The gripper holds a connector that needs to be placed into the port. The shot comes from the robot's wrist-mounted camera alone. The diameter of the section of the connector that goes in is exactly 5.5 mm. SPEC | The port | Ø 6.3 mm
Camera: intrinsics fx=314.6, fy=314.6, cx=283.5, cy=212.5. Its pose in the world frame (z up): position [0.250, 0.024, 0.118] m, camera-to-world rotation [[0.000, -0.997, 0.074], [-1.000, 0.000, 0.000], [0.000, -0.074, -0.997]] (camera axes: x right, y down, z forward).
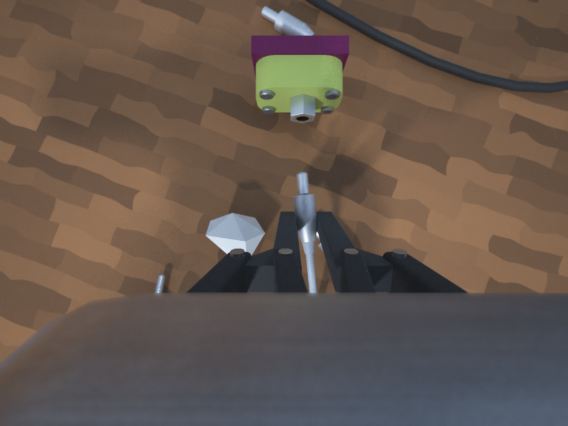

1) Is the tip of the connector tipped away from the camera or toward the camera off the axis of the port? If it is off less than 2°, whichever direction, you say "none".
Toward
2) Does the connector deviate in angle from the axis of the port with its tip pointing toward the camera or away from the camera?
Toward
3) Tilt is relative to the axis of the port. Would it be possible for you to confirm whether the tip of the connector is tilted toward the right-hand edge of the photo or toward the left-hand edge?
It is tilted toward the left-hand edge.
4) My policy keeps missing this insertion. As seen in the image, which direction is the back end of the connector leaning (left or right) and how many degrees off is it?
Right, 5 degrees
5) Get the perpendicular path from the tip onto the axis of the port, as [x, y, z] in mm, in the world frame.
[0.0, -0.5, -0.5]
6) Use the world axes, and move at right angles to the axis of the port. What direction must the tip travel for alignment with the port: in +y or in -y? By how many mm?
-y, 0.5 mm
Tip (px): [301, 172]
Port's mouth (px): [302, 118]
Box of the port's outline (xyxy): [296, 116, 309, 121]
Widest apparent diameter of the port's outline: 13 px
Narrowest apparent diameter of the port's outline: 5 px
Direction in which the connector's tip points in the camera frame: [-0.09, -1.00, -0.01]
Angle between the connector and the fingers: 74°
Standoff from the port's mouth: 26.6 mm
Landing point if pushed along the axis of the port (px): [301, 118]
